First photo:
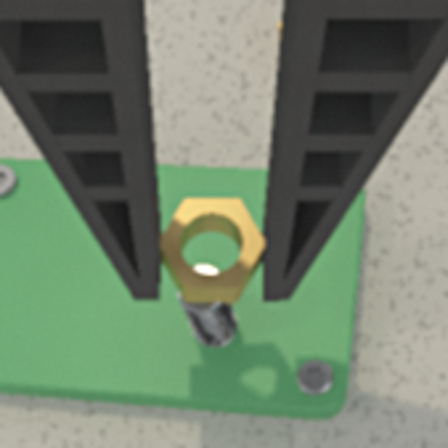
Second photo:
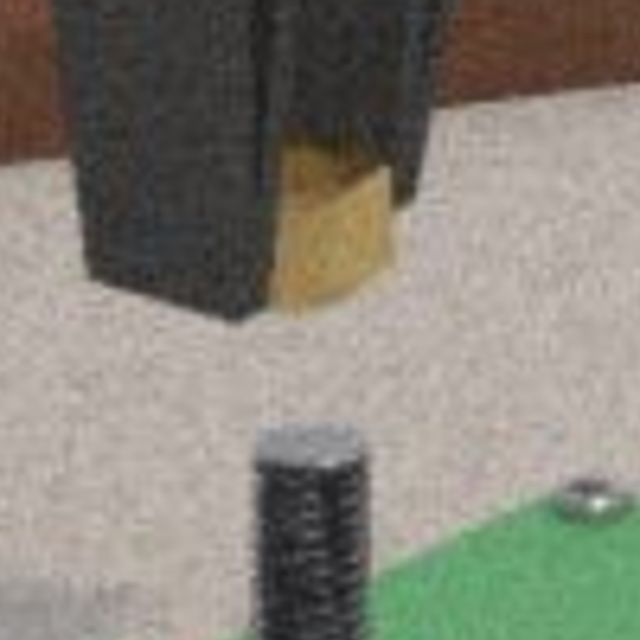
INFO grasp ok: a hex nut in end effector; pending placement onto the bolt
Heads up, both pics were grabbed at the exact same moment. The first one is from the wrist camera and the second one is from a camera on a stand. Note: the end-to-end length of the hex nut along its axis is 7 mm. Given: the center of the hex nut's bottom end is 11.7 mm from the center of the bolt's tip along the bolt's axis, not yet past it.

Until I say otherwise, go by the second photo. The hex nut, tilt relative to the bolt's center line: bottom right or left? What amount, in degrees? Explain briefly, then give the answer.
Bottom at [281, 275]
10 mm back along its center line: [266, 126]
If it were straight, that would be at [282, 121]
The difference has a component of 15.8 px left
At about 15.91 px/mm, that's 15.8 / 15.91 = 1.0 mm
Its rear end leans asin(1.0 / 10) = 6° that way, so its bottom points right
Answer: 6 degrees right

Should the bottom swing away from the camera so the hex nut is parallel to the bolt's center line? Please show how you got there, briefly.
If it were straight, the hex nut would be seen about 73° from end-on
It's seen about 69° from end-on
Its rear end leans 73 - 69 = 4° towards the camera, so its bottom points away from the camera
Answer: no

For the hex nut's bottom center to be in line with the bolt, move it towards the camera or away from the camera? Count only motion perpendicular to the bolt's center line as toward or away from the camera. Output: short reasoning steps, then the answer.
The second photo: bottom at [281, 275], bolt at [311, 442]
The first photo: bottom at [211, 260], bolt at [201, 287]
Let g be the gap along the axis, d the offset away from the second photo's camera, and s the offset to the right in the second photo
s ≈ -2.1 mm
In the second photo it looks 10.3 mm out along the axis: 0.95 g + 0.31 d = 10.3
In the first photo it looks 2.8 mm across the axis (right is positive): -0.98 d - 0.21 s = 2.8
Solving: g = 11.6 mm, d = -2.4 mm
Answer: away
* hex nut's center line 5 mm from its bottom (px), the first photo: [211, 247]
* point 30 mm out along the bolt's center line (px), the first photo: [169, 200]
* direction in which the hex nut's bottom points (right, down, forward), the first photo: [0.02, 0.17, 0.99]
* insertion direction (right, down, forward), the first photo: [0.15, 0.20, 0.97]
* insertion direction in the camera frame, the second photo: [-0.02, 1.00, 0.10]
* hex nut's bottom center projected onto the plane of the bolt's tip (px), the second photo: [278, 454]
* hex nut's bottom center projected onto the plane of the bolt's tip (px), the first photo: [220, 290]
